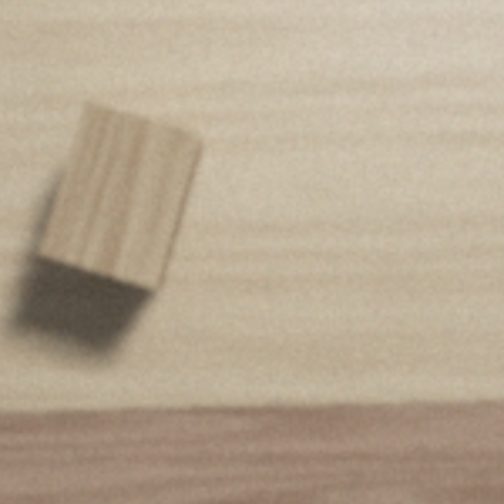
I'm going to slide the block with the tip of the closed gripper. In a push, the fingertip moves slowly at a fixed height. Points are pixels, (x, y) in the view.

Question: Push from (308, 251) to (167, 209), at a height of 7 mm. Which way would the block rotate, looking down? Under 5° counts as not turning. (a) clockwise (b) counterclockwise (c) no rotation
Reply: c

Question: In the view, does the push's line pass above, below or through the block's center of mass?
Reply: Through it

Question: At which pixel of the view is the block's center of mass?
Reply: (126, 197)
